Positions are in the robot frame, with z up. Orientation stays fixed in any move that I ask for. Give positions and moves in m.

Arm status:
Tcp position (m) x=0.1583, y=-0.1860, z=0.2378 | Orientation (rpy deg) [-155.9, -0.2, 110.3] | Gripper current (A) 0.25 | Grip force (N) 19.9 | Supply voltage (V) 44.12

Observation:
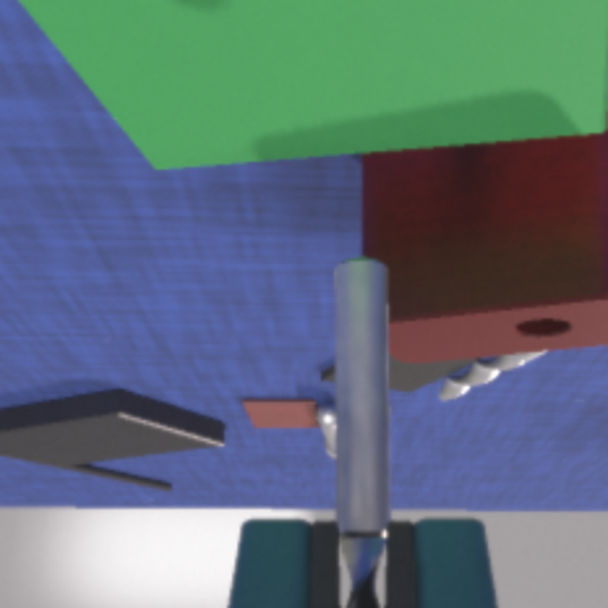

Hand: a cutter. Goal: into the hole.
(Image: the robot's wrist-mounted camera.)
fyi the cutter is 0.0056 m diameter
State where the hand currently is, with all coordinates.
x=0.1583, y=-0.1860, z=0.2378
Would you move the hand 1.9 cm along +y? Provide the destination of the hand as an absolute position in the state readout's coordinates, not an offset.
x=0.1583, y=-0.1670, z=0.2378
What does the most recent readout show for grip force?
19.9 N
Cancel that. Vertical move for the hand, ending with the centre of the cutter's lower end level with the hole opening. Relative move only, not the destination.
x=0.0000, y=0.0000, z=-0.0012
